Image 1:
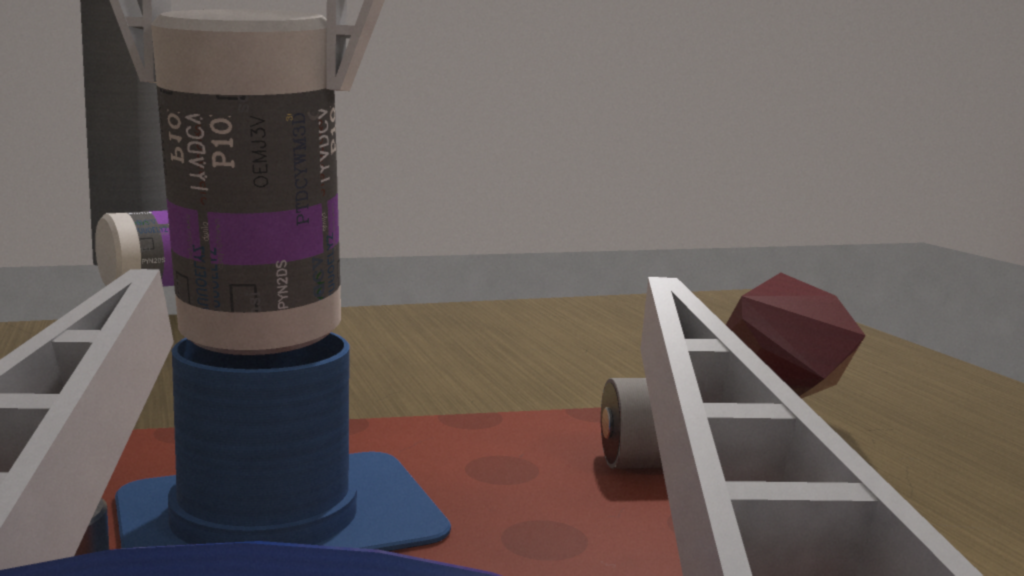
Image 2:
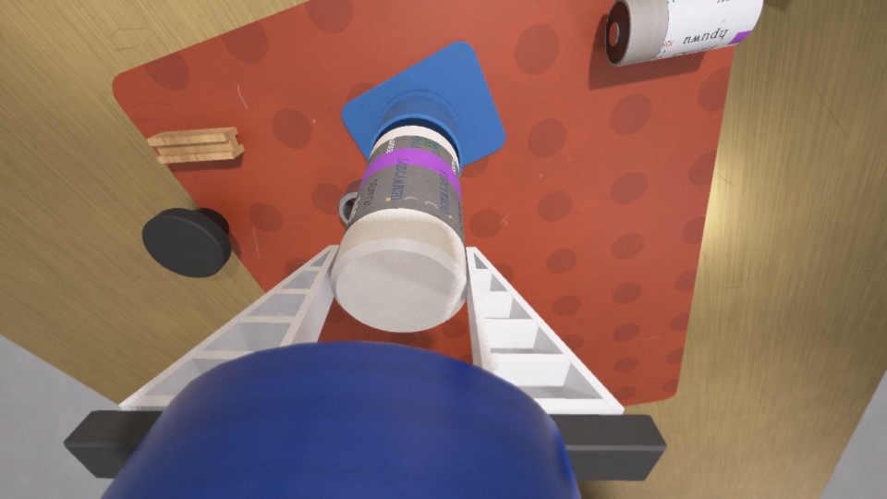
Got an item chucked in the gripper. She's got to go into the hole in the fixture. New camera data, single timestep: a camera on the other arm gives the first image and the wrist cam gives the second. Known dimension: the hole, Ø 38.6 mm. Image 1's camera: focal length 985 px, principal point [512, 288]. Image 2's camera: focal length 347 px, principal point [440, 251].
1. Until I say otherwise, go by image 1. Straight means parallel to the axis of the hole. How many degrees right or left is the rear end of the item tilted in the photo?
2° left.
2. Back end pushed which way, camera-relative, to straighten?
Away from the camera.
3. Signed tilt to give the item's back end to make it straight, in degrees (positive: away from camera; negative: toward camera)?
+7°
